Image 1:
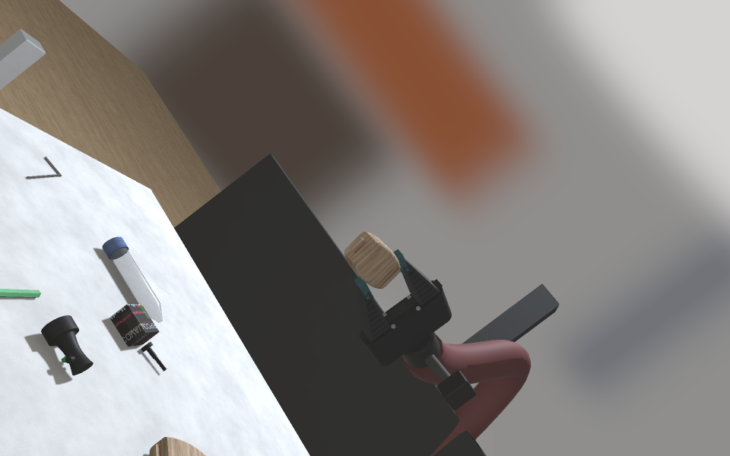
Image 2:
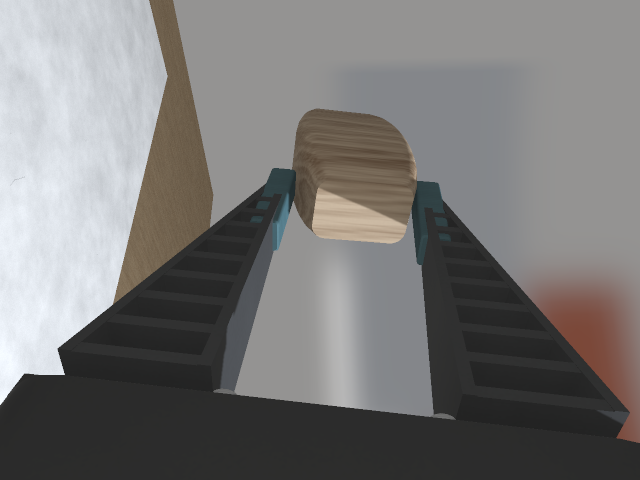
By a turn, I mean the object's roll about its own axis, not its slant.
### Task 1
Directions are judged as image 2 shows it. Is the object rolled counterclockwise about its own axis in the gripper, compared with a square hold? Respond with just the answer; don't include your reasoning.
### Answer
No
